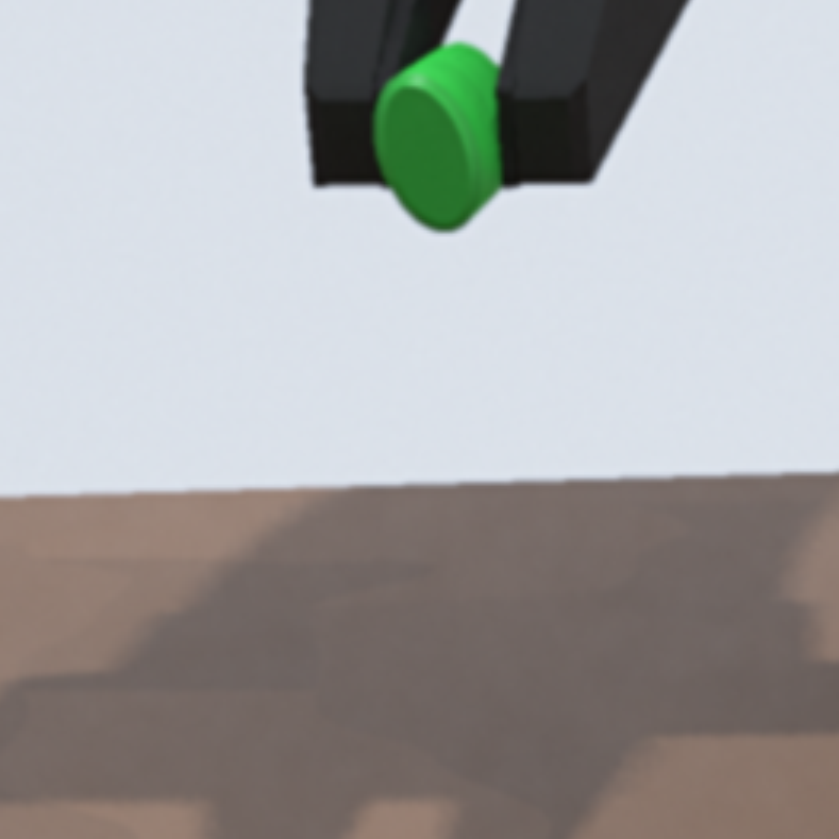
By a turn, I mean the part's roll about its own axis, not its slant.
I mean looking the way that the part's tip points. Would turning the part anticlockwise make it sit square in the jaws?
yes
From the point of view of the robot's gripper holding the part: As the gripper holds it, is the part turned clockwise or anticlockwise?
clockwise
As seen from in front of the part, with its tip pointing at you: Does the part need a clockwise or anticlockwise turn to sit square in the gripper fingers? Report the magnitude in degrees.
clockwise, 16°
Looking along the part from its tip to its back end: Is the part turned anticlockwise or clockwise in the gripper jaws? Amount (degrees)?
anticlockwise, 16°
